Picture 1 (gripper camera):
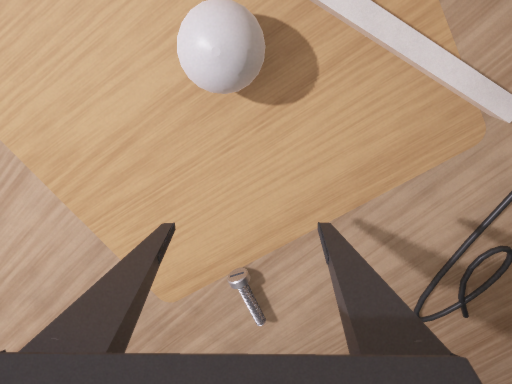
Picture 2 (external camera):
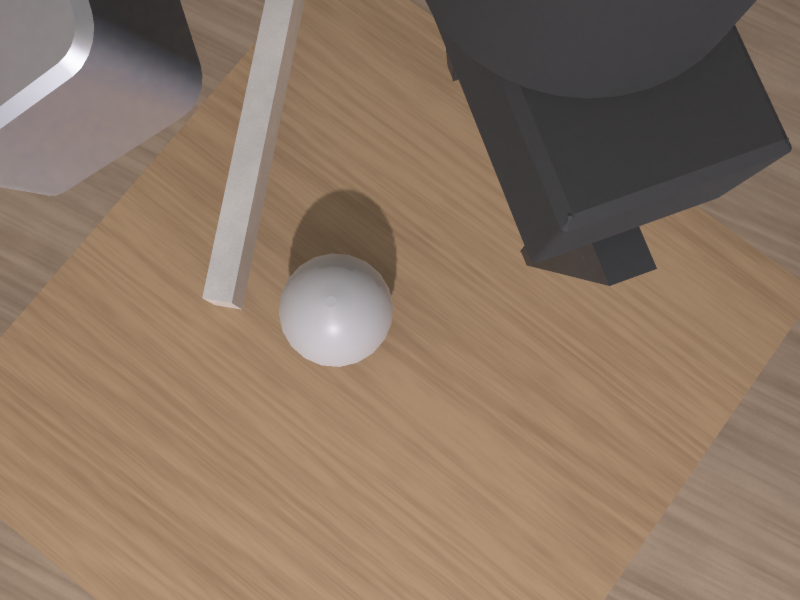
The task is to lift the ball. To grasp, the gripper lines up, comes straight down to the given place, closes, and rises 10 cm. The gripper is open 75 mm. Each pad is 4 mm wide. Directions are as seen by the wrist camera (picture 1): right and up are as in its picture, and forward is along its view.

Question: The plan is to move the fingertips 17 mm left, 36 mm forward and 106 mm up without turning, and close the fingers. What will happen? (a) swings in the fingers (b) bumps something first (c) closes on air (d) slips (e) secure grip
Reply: d
